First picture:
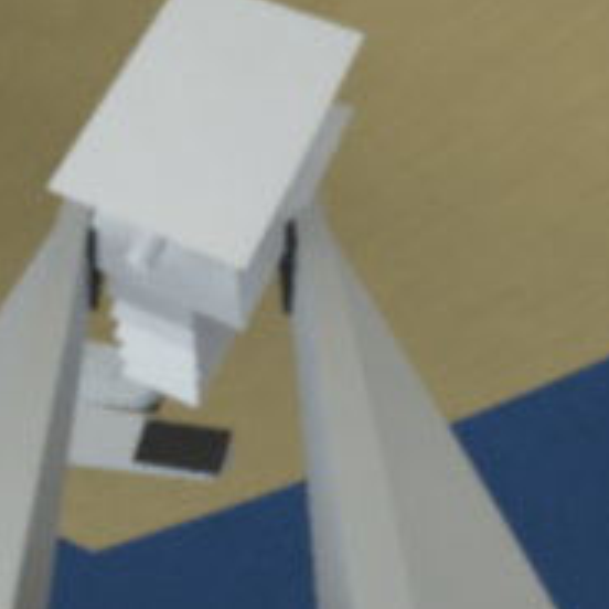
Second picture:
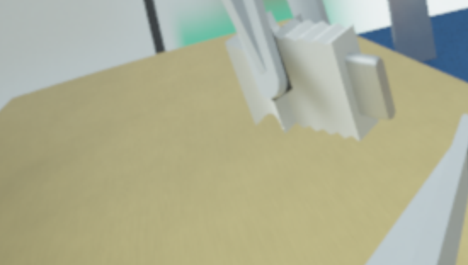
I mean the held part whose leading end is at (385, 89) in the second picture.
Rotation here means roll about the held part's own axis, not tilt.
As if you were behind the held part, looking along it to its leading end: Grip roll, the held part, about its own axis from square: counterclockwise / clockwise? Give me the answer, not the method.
Clockwise
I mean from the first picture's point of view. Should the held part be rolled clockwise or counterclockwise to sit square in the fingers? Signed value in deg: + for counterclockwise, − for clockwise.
25
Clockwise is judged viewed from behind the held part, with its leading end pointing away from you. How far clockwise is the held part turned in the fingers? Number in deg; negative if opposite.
25
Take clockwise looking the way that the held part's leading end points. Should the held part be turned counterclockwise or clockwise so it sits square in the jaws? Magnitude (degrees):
Counterclockwise, 25°
